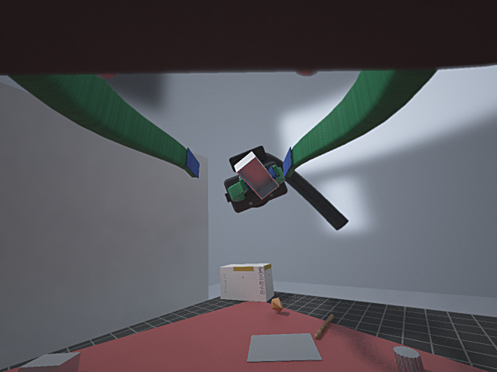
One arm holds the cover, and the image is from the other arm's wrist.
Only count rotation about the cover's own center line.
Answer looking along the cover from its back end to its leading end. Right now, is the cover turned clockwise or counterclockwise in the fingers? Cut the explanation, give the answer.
Clockwise
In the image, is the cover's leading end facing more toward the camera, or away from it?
Toward
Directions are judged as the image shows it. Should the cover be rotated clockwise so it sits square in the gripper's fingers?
Yes
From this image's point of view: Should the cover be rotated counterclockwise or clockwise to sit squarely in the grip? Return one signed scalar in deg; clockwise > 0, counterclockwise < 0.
19
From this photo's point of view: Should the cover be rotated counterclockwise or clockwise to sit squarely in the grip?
Clockwise
